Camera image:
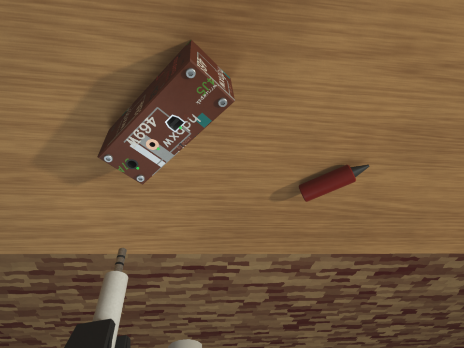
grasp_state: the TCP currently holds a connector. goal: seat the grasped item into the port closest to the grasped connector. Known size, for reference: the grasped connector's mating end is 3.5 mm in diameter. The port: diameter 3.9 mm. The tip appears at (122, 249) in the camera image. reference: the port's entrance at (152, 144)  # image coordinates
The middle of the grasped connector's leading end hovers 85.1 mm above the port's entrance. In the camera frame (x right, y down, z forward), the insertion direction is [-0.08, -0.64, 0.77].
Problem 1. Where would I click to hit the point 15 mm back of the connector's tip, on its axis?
(115, 279)
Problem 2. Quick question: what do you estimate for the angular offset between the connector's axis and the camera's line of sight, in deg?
54
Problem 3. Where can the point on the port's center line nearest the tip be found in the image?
(130, 251)
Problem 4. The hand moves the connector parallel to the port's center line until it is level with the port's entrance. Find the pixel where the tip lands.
(147, 142)
